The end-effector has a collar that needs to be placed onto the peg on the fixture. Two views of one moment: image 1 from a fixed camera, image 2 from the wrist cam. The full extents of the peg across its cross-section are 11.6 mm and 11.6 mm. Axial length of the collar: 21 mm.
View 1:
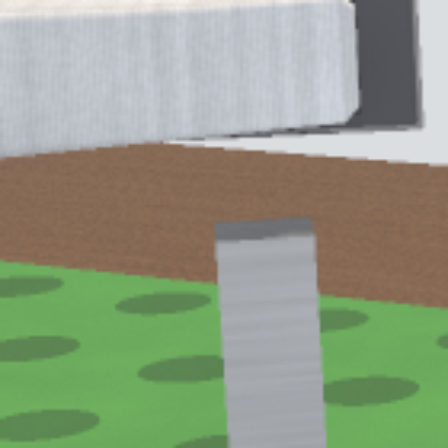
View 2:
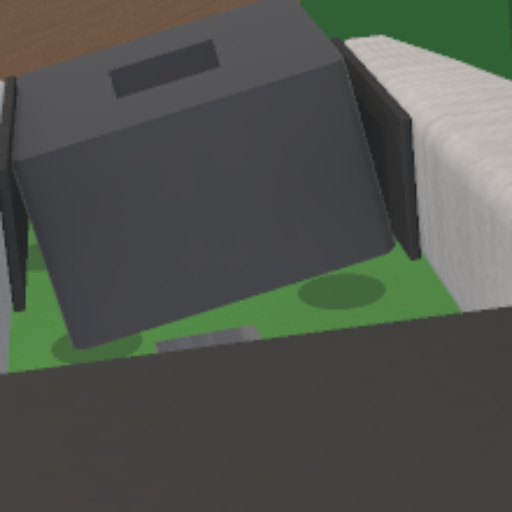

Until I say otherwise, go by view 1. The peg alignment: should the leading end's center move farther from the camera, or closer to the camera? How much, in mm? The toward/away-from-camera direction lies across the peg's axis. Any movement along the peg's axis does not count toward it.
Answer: farther, 2 mm

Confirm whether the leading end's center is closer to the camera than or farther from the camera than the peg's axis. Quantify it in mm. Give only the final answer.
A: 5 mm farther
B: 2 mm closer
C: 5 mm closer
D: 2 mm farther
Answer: B

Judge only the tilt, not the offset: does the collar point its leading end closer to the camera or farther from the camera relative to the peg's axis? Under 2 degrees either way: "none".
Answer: closer

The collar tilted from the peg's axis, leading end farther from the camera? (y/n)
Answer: no

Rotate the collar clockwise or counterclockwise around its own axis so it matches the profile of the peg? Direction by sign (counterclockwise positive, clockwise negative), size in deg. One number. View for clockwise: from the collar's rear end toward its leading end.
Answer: 5

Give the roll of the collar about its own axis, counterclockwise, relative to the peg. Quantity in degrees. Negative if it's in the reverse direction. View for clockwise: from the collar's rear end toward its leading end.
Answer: -5

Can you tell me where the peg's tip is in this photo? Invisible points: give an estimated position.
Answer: (263, 229)

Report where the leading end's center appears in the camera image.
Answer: (279, 133)

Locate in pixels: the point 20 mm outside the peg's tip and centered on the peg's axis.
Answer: (253, 67)

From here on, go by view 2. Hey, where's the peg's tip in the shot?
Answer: (215, 354)

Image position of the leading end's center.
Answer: (217, 241)

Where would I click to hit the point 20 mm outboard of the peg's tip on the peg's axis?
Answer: (197, 182)

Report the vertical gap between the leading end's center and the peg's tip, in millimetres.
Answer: 12 mm

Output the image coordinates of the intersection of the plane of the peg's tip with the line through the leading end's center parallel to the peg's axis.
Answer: (227, 342)

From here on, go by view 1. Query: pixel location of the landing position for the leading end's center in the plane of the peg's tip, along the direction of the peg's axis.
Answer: (285, 231)

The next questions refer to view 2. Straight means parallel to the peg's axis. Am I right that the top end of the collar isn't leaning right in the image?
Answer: Yes
